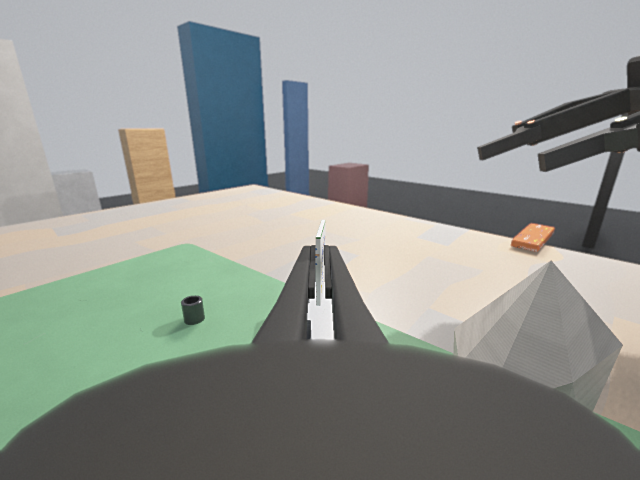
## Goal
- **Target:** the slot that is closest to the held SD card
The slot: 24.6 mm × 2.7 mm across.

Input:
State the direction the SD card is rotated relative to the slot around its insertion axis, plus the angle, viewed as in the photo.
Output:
clockwise, 9°

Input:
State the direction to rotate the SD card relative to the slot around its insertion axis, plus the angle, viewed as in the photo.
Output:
counterclockwise, 9°

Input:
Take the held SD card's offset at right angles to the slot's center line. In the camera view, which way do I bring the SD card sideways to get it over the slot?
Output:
To the left

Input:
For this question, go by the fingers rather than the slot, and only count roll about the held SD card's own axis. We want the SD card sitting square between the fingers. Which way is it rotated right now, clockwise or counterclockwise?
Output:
Right now it's rotated clockwise, by 6°.

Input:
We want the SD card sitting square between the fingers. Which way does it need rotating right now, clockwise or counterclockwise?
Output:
It needs rotating counterclockwise, by 6°.

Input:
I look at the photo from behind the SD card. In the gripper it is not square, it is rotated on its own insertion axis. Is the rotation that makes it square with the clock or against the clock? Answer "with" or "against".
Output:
against
